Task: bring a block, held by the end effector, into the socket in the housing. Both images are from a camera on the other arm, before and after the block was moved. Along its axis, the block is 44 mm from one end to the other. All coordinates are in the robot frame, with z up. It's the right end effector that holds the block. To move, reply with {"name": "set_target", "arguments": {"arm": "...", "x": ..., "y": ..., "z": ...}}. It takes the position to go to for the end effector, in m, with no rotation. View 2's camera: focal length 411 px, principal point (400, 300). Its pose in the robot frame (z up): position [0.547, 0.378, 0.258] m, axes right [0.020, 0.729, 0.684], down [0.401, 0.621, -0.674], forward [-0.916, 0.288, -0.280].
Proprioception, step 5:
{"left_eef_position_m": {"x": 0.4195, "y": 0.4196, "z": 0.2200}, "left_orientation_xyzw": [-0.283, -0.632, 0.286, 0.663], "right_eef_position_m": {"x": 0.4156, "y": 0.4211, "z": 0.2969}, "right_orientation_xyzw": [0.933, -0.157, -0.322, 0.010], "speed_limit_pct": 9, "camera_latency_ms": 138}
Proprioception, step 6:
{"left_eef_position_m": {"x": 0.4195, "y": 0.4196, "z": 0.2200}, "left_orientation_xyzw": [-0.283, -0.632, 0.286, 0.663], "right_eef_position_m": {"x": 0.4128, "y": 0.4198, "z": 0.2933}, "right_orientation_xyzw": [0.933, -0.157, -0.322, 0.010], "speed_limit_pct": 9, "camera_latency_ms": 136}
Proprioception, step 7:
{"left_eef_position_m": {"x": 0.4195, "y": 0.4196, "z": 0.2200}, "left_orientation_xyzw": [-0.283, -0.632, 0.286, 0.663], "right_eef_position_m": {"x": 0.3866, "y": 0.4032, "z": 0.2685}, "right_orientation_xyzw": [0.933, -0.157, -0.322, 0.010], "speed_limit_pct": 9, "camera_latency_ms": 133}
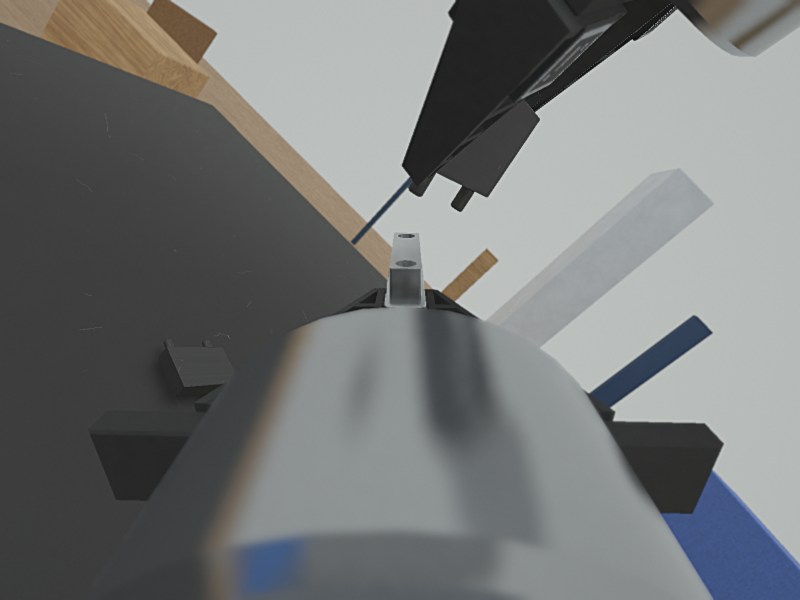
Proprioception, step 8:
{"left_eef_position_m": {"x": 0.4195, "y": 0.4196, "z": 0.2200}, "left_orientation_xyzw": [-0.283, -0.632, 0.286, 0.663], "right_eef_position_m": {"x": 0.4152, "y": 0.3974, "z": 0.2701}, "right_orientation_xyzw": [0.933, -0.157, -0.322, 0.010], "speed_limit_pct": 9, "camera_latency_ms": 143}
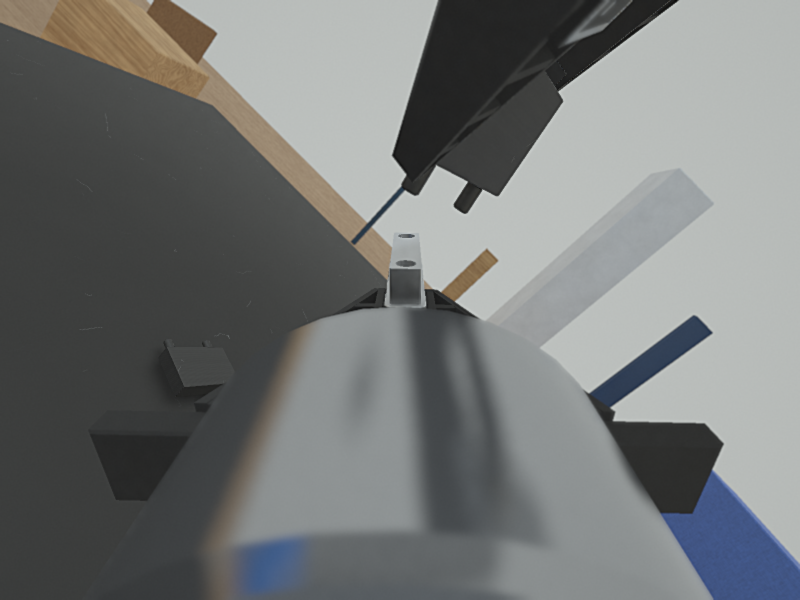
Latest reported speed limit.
9%

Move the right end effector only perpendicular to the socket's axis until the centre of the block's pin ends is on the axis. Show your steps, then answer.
Now at {"x": 0.4152, "y": 0.3974, "z": 0.2701}
Move by {"x": -0.0016, "y": -0.0066, "z": -0.0061}
x: 0.4152 - 0.0016 = 0.4136
y: 0.3974 - 0.0066 = 0.3908
z: 0.2701 - 0.0061 = 0.2640
Answer: {"name": "set_target", "arguments": {"arm": "right", "x": 0.4136, "y": 0.3908, "z": 0.2640}}

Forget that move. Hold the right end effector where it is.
{"name": "set_target", "arguments": {"arm": "right", "x": 0.4152, "y": 0.3974, "z": 0.2701}}
